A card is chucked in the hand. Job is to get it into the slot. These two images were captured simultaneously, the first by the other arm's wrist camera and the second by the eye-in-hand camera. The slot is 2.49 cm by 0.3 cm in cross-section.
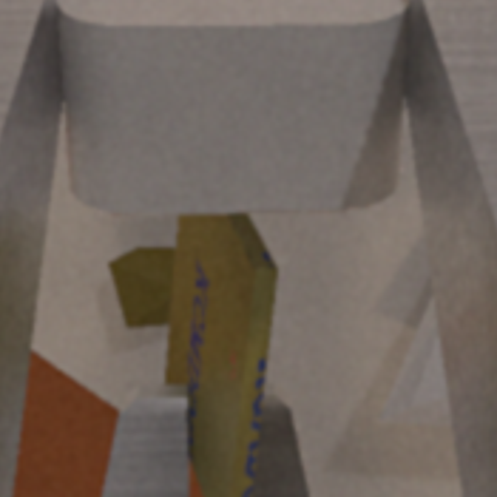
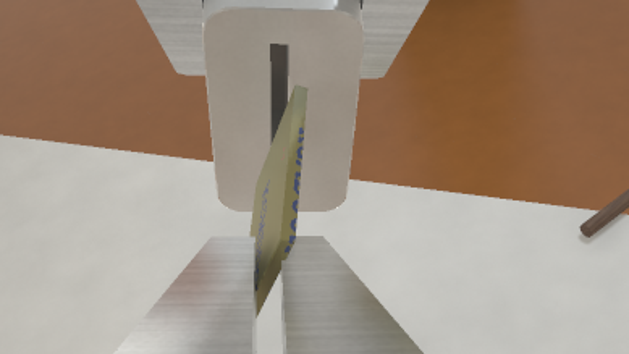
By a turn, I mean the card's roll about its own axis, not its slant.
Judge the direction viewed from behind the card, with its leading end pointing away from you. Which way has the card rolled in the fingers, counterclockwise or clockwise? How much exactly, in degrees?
16 degrees clockwise

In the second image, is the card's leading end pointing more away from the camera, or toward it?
Away
